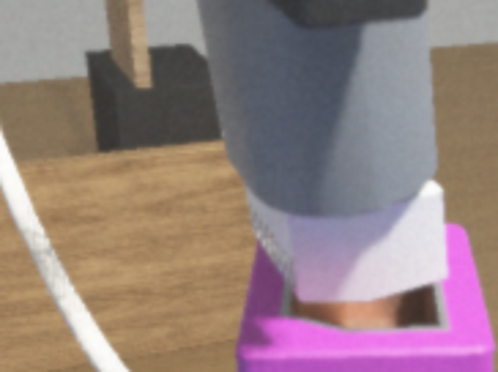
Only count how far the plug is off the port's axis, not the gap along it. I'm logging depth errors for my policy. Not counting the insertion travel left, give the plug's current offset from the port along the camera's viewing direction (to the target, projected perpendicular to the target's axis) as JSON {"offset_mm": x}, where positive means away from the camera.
{"offset_mm": 1.2}

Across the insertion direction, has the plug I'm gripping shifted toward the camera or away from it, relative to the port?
It has shifted away from the camera.

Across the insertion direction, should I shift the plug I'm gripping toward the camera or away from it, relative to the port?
I should shift it toward the camera.

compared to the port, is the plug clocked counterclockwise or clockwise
counterclockwise

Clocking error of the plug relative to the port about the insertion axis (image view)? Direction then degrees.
CCW 20 deg

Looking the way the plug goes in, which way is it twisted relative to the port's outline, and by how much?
Counterclockwise, 20°

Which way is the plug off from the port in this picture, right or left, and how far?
Left, 2.1 mm

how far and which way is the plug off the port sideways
2.1 mm left

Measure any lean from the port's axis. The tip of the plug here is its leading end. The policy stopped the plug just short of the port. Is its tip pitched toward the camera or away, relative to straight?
Its tip is pitched away from the camera.

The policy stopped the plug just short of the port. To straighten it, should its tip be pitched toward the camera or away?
Its tip should be pitched toward the camera.

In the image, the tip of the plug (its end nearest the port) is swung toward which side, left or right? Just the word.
right

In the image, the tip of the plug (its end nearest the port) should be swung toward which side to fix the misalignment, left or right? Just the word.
left
